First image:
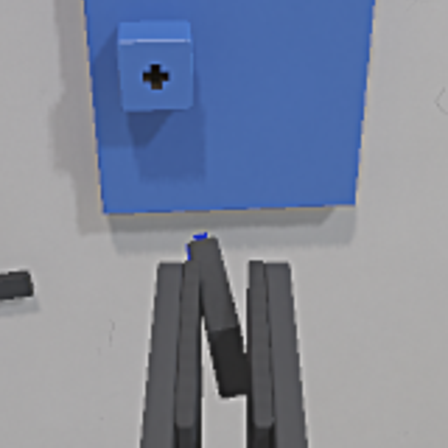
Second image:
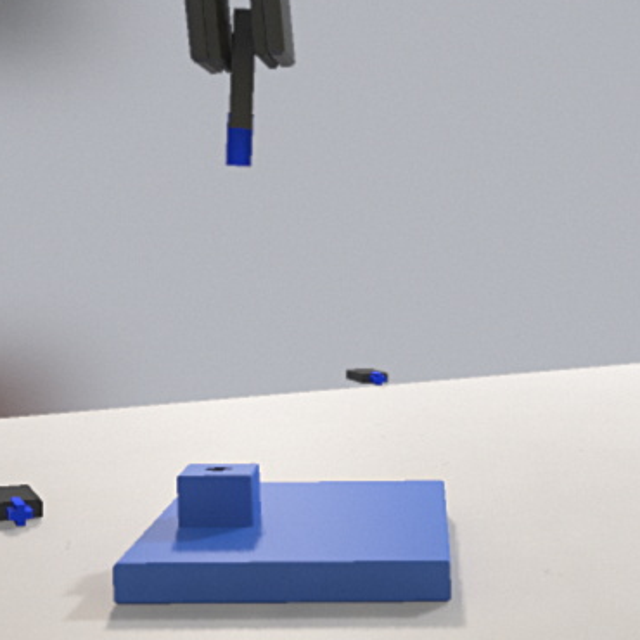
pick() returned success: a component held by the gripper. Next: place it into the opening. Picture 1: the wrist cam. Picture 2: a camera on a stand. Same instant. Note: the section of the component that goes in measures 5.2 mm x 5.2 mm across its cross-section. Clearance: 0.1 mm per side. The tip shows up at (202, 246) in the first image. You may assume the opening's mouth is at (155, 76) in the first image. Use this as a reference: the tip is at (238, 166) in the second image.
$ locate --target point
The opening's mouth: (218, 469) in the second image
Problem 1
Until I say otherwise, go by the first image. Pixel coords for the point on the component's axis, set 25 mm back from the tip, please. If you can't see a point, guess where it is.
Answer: (225, 343)
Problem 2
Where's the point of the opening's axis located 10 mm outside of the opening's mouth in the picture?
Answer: (156, 96)
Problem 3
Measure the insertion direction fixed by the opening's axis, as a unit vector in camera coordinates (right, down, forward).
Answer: [-0.07, -0.62, 0.78]
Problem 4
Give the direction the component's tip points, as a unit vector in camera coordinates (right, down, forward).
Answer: [-0.15, -0.61, 0.78]
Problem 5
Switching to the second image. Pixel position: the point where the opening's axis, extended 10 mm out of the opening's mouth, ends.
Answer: (217, 421)
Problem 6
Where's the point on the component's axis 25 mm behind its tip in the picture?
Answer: (243, 36)
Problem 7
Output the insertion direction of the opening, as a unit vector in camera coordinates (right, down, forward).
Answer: [0.02, 0.99, 0.15]
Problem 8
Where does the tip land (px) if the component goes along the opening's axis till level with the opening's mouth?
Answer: (247, 470)
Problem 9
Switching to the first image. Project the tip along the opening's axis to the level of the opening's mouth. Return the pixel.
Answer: (186, 88)
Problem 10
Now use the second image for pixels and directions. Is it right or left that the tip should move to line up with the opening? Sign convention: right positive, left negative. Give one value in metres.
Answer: -0.0059
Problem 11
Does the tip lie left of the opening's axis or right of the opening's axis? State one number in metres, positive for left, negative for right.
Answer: -0.0059
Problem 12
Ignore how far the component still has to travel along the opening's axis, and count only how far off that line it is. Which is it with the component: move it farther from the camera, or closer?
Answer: Move it farther from the camera, 3.5 mm.
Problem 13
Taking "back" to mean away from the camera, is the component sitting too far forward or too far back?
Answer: too far forward
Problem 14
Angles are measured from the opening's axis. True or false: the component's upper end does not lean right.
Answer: false
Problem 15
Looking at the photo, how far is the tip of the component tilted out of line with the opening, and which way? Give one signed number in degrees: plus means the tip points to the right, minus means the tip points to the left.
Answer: -4.2°
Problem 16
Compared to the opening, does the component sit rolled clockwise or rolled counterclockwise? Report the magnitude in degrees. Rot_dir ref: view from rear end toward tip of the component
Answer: Can't tell exactly from this view: somewhere between 13.0° clockwise and 15.0° counterclockwise. A closer look or another angle would help.
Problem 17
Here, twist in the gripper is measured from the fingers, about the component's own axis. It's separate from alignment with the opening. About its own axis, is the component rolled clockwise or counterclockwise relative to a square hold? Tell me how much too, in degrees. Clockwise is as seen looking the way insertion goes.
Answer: Unclear from this view: somewhere between 1.0° counterclockwise and 29.0° counterclockwise. A closer look or another angle would help.
